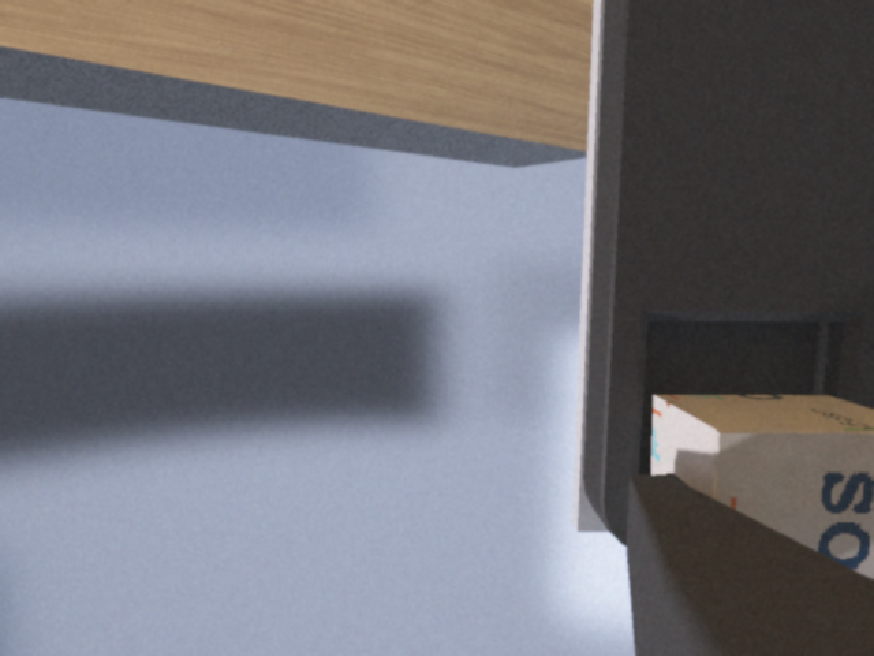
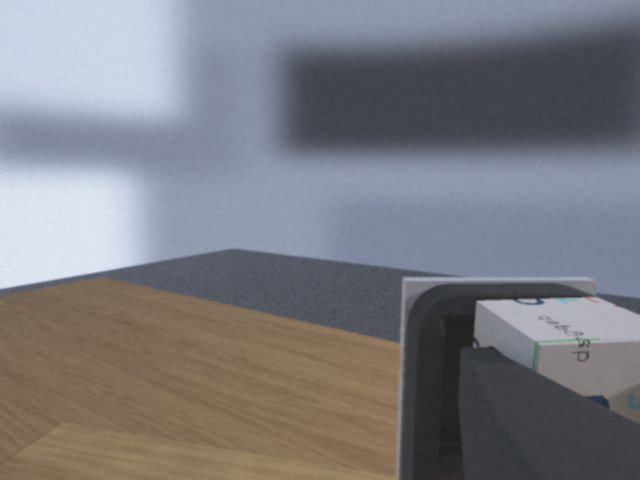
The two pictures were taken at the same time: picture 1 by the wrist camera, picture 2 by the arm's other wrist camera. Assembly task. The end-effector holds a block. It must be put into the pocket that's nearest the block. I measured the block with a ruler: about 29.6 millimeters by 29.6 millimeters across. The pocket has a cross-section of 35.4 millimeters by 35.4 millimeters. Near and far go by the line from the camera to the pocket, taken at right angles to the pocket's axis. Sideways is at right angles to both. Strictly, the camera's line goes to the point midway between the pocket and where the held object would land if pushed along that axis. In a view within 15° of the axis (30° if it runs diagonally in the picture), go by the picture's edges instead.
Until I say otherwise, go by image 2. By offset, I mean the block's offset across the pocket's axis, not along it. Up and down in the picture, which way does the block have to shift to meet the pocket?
Down
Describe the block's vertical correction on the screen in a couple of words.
Move it down
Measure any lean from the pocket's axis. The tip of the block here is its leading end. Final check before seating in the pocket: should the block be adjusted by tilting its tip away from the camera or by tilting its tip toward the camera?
It should be adjusted by tilting its tip 4° away from the camera.
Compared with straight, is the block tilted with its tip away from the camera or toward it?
It's tilted with its tip toward the camera.
